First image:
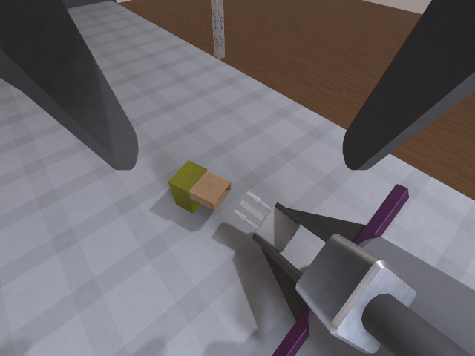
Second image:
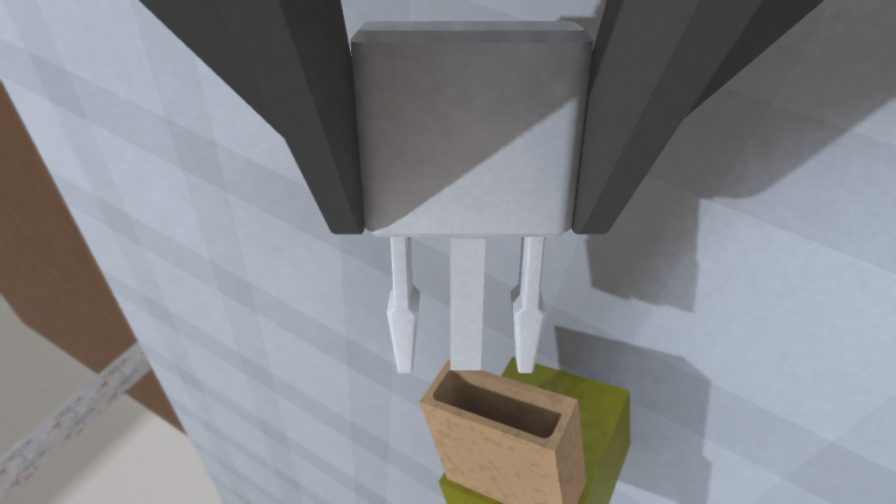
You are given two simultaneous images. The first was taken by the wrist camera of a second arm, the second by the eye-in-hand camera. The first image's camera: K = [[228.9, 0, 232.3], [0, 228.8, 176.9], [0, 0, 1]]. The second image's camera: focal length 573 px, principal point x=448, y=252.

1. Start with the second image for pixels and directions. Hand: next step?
Tilt the grasped buckle's tail end 12° to the left and 7° nearer to the camera, pivoting on its leading end. Roll it 31° clockwise, as seen from its tail end. Shift the grasped buckle 3 mm to the right and 4 mm further from the camera. Then guide it straight in.
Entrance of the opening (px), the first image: x=223, y=196
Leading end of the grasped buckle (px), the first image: x=240, y=201
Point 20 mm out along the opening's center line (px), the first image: x=246, y=207
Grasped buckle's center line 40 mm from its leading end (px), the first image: x=286, y=235
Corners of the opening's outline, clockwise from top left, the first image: x=230, y=184, x=230, y=189, x=216, y=209, x=215, y=204
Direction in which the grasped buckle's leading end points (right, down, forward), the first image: [-0.79, -0.58, 0.19]
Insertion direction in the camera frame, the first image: [-0.87, -0.39, 0.32]
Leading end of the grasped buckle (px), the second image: x=464, y=357
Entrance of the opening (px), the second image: x=496, y=400
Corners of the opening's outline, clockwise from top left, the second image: x=450, y=367, x=566, y=403, x=549, y=440, x=429, y=398
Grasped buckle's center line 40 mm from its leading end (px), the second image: x=470, y=62
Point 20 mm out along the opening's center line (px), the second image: x=475, y=311
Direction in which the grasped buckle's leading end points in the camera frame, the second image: [0.00, 0.88, 0.48]
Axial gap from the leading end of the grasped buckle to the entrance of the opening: 15 mm
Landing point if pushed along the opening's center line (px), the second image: x=482, y=424
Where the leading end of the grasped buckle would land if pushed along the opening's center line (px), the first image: x=223, y=192
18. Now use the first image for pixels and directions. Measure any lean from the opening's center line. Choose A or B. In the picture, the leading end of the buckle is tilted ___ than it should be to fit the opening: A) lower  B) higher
B
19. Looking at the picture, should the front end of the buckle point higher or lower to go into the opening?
lower
